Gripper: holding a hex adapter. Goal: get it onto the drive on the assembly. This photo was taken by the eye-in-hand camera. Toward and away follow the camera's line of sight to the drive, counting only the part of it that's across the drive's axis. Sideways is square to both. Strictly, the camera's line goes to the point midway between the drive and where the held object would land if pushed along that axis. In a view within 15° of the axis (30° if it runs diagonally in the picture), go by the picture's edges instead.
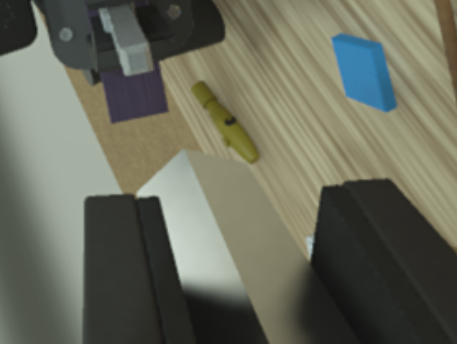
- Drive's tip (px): [137, 61]
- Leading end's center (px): [198, 205]
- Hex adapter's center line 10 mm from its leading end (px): [225, 270]
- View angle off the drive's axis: 22°
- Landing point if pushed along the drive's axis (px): [134, 50]
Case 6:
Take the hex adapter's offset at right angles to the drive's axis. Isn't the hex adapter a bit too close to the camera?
Yes
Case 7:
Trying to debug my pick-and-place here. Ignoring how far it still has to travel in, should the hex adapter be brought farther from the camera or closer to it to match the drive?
Farther
